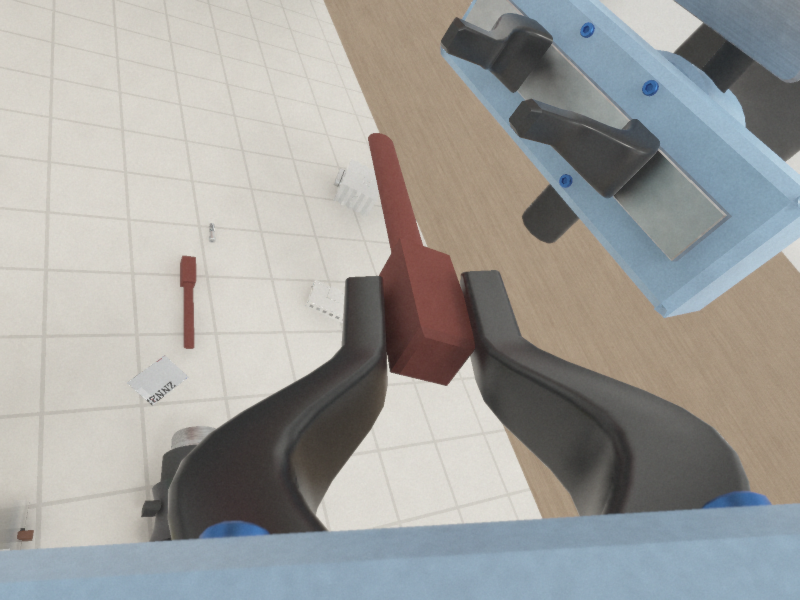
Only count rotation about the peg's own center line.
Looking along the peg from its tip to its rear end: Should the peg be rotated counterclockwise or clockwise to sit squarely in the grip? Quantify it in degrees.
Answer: clockwise, 27.7°
